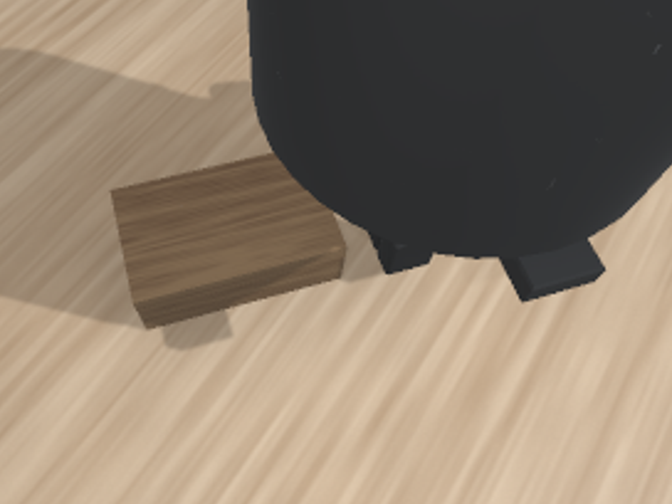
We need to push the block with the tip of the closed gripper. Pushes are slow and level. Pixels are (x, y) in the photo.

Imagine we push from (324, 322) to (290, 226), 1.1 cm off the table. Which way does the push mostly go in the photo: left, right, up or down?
up

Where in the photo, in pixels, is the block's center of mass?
(228, 235)

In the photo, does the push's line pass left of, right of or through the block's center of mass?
Right of it

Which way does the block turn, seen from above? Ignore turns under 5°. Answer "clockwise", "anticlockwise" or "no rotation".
anticlockwise
